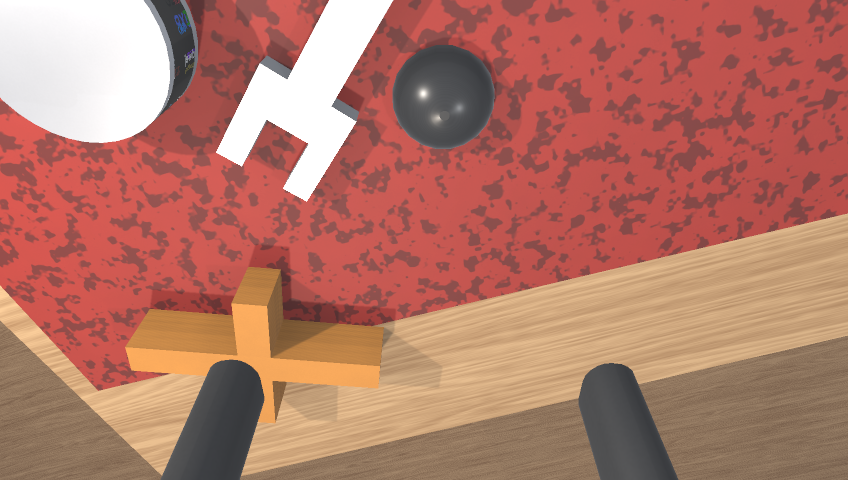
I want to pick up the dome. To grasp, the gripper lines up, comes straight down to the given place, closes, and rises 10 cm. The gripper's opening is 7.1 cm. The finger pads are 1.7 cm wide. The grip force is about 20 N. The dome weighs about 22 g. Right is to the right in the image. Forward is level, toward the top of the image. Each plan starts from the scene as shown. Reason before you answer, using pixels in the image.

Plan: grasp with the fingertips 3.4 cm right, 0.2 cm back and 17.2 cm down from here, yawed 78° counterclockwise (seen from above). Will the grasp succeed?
Open fingertips: (474, 179) and (515, 43)
Their height above the table: 1.3 cm
Way in: clear.
The fingers overlap it by 0.7 cm from their tips.
They meet a corner or a slope.
That's too steep for friction to hold.
Answer: No.

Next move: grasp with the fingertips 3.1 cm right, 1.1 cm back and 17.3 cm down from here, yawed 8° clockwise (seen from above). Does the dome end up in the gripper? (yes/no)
Open fingertips: (416, 123) and (555, 143)
Their height above the table: 1.2 cm
Way in: a finger hits the dome at (413, 120).
Answer: no

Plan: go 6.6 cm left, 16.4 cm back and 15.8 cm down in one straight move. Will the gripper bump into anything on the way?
Path of the gripper's tip: (421, 384) to (320, 371)
Height above the table: 18.6 cm to 2.7 cm
After 22.7 cm, a finger hits the cross-shaped piece at (254, 362).
Answer: Yes.
